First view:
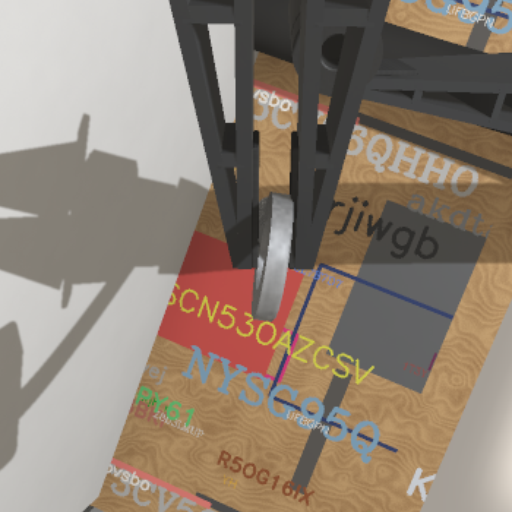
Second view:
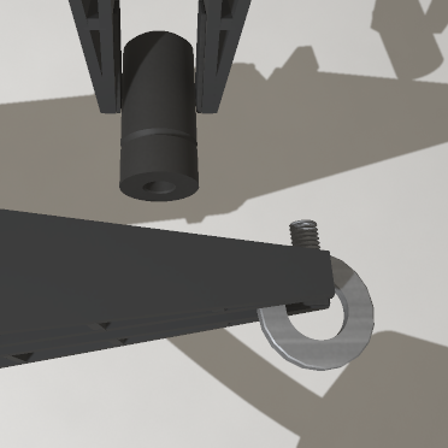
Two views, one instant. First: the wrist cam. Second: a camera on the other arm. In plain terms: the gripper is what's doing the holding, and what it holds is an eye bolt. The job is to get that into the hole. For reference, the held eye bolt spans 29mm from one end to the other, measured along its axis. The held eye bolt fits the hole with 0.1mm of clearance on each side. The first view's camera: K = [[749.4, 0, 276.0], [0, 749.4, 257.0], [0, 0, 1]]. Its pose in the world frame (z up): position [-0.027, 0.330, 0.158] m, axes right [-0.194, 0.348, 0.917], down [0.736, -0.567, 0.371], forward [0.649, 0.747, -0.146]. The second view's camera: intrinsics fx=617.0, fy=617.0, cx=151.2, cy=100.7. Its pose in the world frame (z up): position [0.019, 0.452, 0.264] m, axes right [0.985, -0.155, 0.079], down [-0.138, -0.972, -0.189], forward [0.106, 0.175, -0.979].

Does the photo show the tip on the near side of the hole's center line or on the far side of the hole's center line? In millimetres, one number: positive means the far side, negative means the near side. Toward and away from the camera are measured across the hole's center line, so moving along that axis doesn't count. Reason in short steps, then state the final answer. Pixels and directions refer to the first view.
The first view: tip at (271, 208), hole at (337, 52)
The second view: tip at (302, 224), hole at (159, 187)
Let g be the gap along the axis, d the offset away from the first view's camera, and s the offset to the right in the first view
s ≈ -15.5 mm
In the first view it looks 24.8 mm out along the axis: 0.29 g + 0.94 d + 0.18 s = 24.8
In the second view it looks 7.9 mm out along the axis: 0.93 g - 0.1 d - 0.36 s = 7.9
Solving: g = 5.5 mm, d = 27.7 mm
Final answer: 27.7
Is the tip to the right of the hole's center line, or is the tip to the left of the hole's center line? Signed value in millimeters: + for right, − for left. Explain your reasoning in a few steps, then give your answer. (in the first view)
Tip at (271, 208), hole at (337, 52)
Gap along the axis ≈ 5.5 mm
Pushed straight in, it lands at (271, 196)
Its miss has a component of 80.6 px left
Scale that way ≈ 5.19 px/mm
Offset = 80.6 / 5.19 = 15.5 mm
Final answer: -15.5
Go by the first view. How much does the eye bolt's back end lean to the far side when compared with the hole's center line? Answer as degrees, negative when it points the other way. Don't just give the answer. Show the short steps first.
Tip at (271, 208)
20 mm back along its center line: (271, 263)
If it were straight, that would be at (271, 262)
The difference has a component of 1.5 px to the far side
At about 4.9 px/mm, that's 1.5 / 4.9 = 0.3 mm
Its back end leans asin(0.3 / 20) = 1° that way, so its tip points to the near side
Final answer: 1
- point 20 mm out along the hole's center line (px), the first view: (347, 88)
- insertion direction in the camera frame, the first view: [-0.01, -0.52, 0.85]
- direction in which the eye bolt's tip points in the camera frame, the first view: [-0.01, -0.53, 0.85]
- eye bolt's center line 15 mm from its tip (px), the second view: (312, 295)
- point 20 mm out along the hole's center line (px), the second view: (159, 284)
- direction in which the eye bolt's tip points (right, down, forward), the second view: [-0.01, -0.86, 0.51]
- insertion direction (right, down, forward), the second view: [0.00, -0.87, 0.50]
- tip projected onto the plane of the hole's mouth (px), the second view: (299, 199)
